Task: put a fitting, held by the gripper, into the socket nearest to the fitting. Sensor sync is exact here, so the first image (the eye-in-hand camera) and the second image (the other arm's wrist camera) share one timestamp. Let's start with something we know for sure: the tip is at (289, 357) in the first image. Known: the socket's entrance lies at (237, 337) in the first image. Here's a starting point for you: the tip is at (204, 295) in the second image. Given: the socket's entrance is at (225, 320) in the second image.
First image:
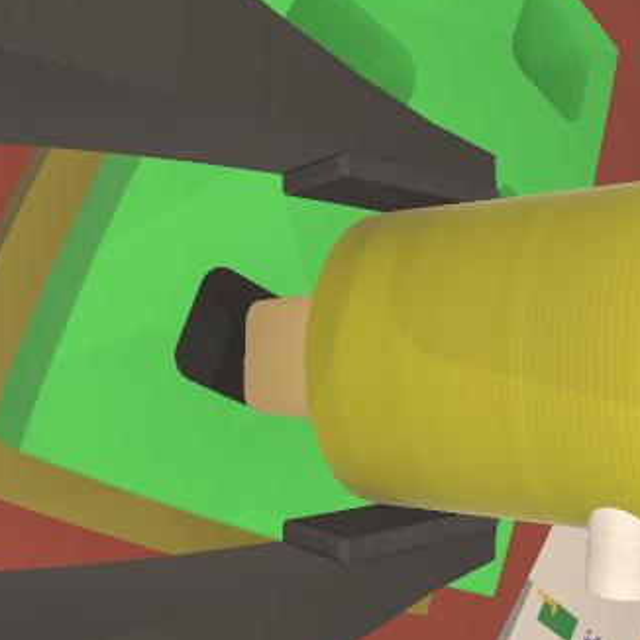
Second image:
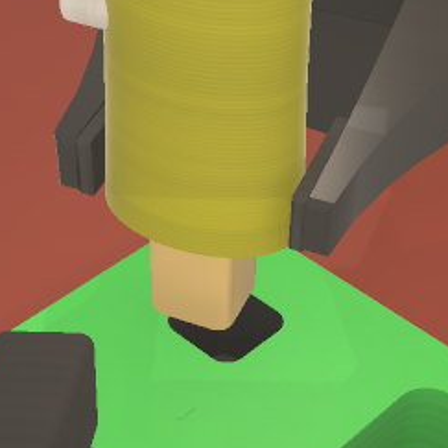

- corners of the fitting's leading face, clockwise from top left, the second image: (183, 260), (256, 282), (225, 333), (149, 310)
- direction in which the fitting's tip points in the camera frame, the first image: [-0.70, 0.00, 0.71]

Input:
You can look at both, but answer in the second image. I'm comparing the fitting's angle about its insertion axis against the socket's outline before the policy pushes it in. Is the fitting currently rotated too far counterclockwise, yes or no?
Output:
Yes.
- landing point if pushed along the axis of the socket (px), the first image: (258, 357)

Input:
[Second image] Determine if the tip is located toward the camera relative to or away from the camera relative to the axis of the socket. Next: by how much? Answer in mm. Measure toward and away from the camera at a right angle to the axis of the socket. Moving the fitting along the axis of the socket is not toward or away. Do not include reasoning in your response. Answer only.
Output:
toward, 2 mm

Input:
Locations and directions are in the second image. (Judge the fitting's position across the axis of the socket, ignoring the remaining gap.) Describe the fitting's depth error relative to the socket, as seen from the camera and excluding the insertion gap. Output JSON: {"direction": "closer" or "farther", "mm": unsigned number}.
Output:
{"direction": "closer", "mm": 2}
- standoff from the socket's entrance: 7 mm
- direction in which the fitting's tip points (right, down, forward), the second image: [-0.05, 0.65, 0.76]
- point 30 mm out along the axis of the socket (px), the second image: (229, 154)
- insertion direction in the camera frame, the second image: [-0.05, 0.65, 0.76]

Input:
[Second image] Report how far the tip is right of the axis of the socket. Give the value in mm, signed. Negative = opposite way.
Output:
-3

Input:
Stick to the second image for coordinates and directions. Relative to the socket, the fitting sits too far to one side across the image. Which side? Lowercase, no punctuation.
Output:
left
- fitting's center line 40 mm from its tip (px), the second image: (205, 45)
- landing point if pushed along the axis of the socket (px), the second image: (204, 329)

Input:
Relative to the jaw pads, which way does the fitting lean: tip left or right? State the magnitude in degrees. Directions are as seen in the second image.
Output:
0°
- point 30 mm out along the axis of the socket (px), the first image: (417, 329)
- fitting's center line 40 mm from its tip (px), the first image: (607, 357)
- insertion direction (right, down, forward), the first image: [-0.70, 0.00, 0.71]

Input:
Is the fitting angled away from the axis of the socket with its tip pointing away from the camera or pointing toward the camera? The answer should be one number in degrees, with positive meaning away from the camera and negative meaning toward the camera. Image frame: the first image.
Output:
0
